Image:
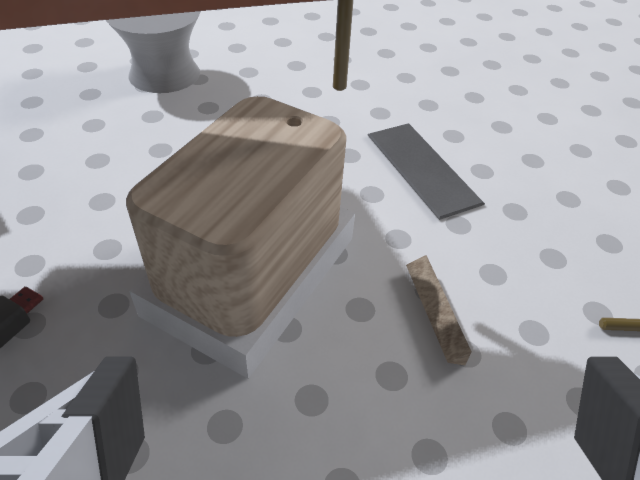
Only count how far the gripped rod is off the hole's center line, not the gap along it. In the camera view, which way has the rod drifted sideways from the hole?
To the right
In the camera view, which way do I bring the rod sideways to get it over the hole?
To the left
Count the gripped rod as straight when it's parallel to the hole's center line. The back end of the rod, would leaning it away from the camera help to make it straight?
No
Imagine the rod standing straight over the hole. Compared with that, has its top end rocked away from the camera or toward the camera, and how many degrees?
Away from the camera, 3 degrees.
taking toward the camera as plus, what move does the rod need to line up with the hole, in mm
+0.9 mm
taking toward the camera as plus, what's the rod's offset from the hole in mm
-0.9 mm
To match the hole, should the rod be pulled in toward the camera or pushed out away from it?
Pulled in
